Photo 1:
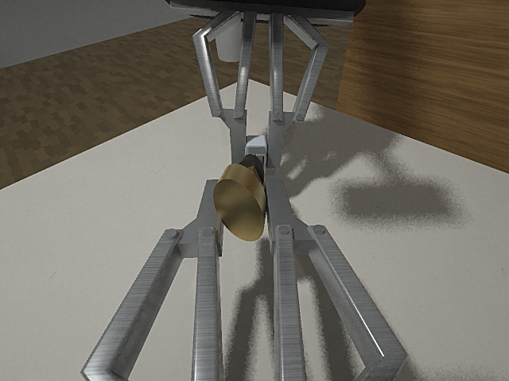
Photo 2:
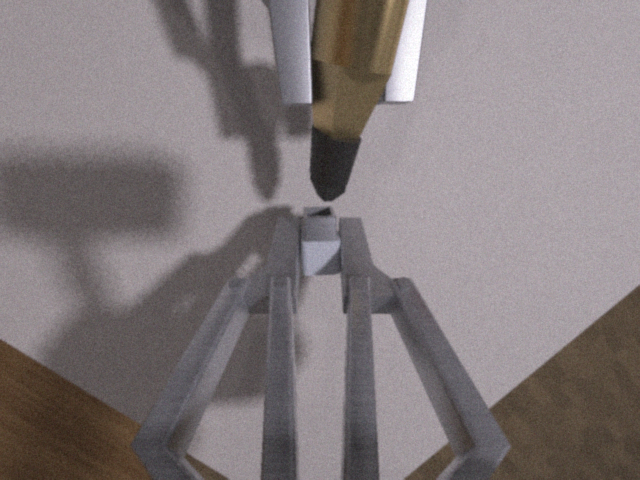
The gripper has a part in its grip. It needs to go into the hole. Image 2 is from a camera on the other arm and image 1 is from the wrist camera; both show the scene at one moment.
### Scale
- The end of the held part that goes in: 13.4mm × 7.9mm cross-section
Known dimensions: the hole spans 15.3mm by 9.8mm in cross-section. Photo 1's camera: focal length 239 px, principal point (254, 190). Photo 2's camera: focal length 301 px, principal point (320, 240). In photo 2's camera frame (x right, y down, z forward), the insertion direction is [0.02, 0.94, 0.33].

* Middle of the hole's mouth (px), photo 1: (257, 165)
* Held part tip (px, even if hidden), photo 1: (254, 162)
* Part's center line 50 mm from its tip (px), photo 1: (243, 199)
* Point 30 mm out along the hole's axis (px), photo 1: (259, 193)
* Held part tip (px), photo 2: (324, 197)
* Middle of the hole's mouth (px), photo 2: (318, 211)
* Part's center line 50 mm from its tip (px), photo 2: (351, 41)
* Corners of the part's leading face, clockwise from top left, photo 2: (317, 194), (325, 193), (332, 201), (324, 201)
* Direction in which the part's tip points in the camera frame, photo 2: [-0.15, 0.82, 0.55]
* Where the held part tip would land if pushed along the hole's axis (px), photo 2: (325, 215)
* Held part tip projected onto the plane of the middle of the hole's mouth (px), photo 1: (254, 156)
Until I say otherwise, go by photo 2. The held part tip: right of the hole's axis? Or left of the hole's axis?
Right
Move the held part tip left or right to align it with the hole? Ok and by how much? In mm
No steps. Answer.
Left, 2.4 mm
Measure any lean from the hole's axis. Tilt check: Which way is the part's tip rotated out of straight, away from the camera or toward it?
The tip is rotated 14° away from the camera.
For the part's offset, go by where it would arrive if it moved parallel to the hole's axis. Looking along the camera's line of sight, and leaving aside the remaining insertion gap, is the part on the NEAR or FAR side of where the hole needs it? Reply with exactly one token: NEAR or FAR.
NEAR
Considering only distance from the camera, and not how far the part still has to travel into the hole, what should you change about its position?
Move it farther from the camera
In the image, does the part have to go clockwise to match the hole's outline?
Yes.
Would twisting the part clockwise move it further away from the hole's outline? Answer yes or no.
No
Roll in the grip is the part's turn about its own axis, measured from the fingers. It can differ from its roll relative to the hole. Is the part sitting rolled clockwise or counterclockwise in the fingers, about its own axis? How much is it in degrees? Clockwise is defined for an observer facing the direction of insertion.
Counterclockwise, 23°
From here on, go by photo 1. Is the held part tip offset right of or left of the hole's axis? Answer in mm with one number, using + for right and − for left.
-1.4
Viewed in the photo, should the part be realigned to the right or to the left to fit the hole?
Right
